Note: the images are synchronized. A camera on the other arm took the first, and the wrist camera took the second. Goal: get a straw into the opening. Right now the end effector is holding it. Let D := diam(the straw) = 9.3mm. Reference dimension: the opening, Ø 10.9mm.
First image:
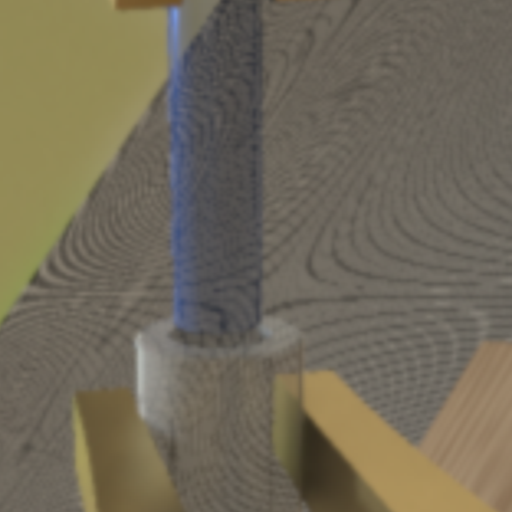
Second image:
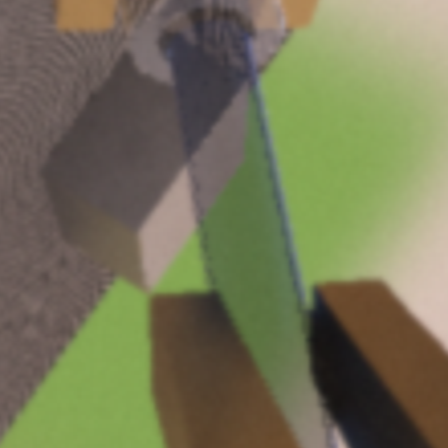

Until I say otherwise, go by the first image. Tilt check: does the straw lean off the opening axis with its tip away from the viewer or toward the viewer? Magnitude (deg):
0°
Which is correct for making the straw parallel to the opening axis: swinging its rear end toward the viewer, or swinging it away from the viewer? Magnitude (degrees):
0°
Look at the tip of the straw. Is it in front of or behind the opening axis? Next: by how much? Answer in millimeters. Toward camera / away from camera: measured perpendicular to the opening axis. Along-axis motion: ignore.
0 mm
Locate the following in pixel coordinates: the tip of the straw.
[218, 321]
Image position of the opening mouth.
[218, 333]
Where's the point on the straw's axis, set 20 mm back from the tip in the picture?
[215, 135]
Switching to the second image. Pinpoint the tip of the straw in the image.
[208, 47]
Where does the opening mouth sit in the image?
[206, 38]
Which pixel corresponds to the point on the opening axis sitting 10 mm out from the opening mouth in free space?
[219, 110]
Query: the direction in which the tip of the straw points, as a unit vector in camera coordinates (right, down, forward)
[-0.10, -0.84, 0.53]
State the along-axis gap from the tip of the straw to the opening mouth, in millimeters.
1 mm
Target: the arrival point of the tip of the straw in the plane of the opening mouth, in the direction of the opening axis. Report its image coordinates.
[207, 38]
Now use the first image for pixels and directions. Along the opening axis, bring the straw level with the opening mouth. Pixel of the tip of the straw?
[218, 333]
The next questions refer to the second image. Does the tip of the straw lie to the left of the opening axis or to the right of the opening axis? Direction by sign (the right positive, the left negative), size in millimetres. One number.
0
